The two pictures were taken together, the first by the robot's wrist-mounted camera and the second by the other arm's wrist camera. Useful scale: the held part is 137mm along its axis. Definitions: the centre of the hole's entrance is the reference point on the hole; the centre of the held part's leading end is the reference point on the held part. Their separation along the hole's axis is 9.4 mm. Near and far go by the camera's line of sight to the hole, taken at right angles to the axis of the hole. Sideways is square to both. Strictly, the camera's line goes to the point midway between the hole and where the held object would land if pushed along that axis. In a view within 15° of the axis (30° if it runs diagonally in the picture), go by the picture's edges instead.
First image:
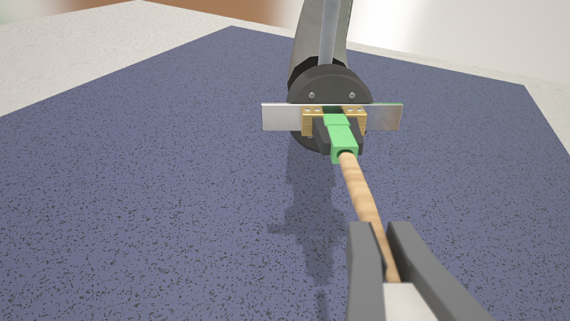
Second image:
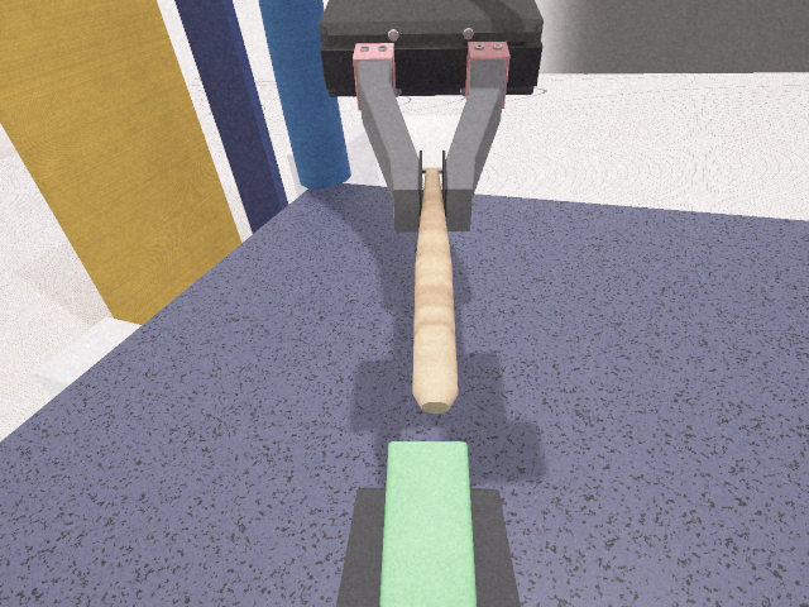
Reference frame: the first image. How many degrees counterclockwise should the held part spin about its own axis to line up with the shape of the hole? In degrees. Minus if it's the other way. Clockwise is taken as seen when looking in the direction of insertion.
0
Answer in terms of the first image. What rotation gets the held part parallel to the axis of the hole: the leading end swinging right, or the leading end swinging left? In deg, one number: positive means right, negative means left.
0
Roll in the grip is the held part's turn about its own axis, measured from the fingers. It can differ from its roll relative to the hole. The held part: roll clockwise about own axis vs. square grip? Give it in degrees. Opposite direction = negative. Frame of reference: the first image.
0
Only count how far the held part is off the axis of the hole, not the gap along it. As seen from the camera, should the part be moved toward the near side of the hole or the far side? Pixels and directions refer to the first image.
far
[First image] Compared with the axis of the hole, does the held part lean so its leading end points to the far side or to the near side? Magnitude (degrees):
0 degrees
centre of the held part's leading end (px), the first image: [345, 155]
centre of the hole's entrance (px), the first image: [345, 155]
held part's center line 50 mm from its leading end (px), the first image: [363, 203]
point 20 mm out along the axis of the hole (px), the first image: [350, 170]
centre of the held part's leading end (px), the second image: [435, 407]
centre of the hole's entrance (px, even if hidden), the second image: [427, 456]
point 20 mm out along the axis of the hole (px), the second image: [427, 380]
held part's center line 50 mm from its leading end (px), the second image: [433, 260]
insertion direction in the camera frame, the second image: [-0.02, 0.73, -0.69]
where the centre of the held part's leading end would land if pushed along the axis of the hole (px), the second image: [436, 445]
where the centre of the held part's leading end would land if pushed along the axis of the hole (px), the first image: [343, 149]
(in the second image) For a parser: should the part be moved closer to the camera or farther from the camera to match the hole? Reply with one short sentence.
It should be moved farther from the camera.
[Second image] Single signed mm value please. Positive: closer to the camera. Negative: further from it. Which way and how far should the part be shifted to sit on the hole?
-5
